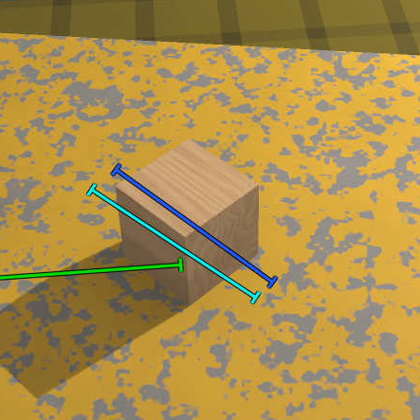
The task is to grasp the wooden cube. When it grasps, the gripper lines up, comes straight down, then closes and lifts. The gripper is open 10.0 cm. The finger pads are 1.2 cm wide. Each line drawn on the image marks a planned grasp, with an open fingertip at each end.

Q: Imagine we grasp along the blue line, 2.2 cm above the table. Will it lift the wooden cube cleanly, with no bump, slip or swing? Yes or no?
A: Yes
